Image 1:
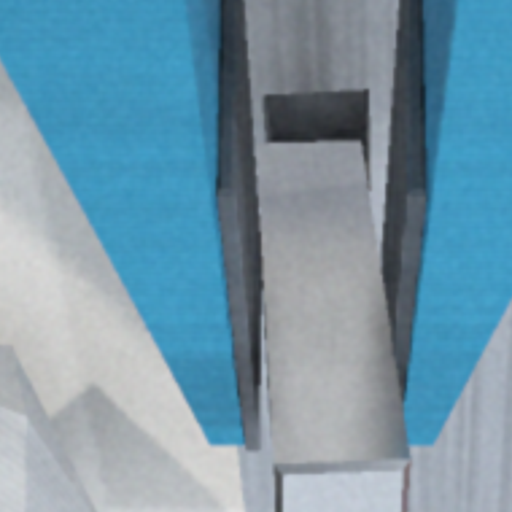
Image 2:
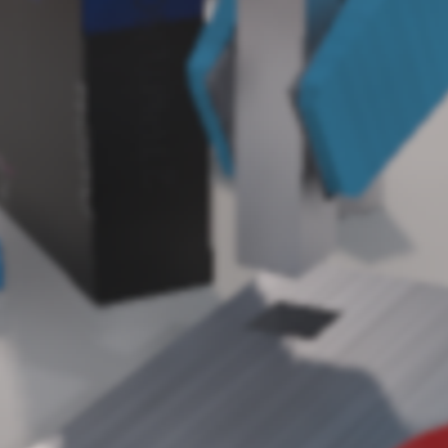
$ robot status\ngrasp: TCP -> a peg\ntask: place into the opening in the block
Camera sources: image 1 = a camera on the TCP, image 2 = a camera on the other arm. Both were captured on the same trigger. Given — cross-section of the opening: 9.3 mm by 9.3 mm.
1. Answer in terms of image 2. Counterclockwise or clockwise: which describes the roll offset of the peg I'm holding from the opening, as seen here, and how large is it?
Clockwise, 2.6°.
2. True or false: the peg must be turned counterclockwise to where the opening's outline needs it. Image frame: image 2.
True
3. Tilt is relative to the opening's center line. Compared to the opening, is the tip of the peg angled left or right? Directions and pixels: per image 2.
Left.
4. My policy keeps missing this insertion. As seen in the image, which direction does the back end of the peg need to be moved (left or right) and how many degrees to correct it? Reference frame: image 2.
Left, 2.0 degrees
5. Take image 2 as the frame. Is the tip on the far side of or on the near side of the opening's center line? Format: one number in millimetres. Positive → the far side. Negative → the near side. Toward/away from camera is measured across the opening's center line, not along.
0.3
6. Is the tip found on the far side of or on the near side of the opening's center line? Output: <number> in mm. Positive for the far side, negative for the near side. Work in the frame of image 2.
0.3
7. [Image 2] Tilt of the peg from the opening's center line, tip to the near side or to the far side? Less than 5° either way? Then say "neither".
neither
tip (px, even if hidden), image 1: x=308, y=189
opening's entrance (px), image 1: x=318, y=144
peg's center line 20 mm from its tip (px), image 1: x=321, y=321
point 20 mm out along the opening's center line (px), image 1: x=322, y=266
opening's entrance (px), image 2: x=294, y=320
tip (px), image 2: x=285, y=261
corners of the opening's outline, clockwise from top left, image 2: x=241, y=328, x=277, y=299, x=346, y=312, x=311, y=341
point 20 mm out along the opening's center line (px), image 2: x=290, y=164
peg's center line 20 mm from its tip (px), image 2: x=287, y=103
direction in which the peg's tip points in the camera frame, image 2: [0.01, 0.93, 0.36]
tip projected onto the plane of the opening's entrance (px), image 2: x=286, y=319
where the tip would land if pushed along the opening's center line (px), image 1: x=307, y=146
